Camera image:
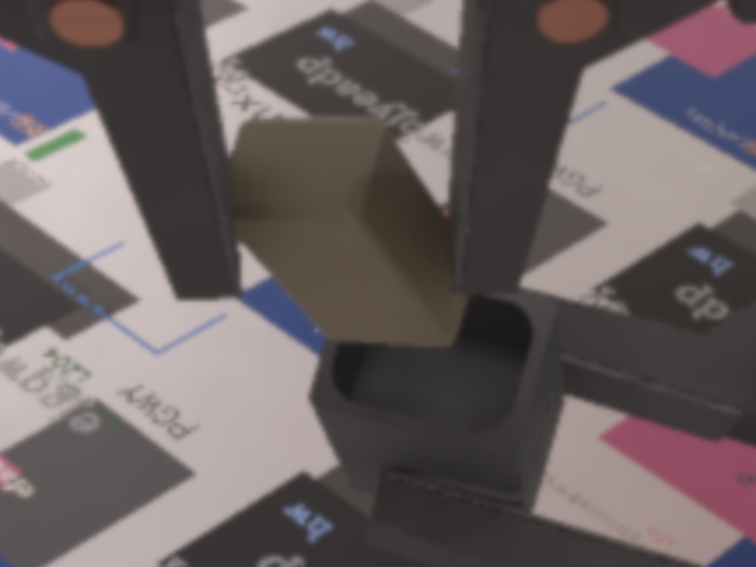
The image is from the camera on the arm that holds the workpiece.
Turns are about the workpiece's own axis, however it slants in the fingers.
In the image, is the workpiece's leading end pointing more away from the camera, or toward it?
away
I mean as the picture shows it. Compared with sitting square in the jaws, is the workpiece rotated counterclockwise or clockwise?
clockwise
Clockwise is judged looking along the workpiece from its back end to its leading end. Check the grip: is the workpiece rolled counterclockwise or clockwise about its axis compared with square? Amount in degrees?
clockwise, 21°
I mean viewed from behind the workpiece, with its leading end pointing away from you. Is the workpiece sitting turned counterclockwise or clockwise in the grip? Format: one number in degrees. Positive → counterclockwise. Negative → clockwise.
-21
